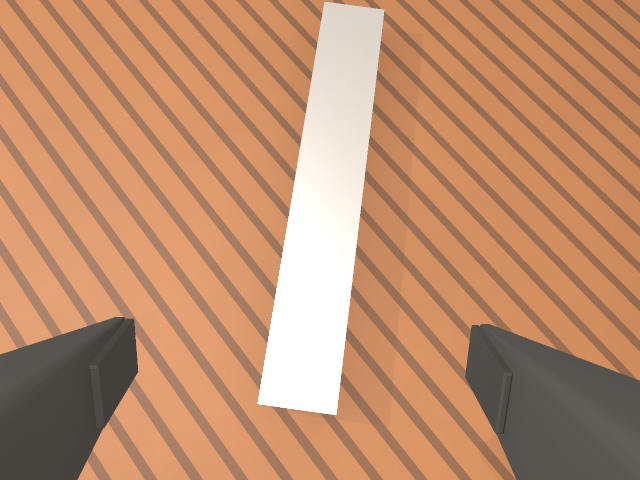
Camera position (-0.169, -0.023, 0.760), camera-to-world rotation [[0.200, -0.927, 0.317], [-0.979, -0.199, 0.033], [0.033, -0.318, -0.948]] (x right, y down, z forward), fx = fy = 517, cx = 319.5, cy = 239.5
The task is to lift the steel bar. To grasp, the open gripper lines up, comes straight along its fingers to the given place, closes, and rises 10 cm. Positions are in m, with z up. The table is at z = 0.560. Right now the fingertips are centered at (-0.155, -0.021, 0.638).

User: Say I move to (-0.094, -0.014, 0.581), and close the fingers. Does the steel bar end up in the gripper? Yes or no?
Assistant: No

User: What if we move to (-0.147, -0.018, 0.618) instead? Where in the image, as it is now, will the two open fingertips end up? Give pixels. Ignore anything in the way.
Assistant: (160, 322) and (441, 327)

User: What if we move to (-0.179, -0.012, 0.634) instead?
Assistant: (70, 446) and (413, 450)

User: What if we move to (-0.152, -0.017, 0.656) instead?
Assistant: (96, 316) and (479, 323)

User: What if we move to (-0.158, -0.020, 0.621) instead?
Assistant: (149, 363) and (443, 368)

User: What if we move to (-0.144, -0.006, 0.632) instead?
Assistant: (100, 291) and (407, 297)

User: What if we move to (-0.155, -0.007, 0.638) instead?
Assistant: (80, 333) and (411, 339)

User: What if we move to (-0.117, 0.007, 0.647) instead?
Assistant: (63, 157) and (384, 166)
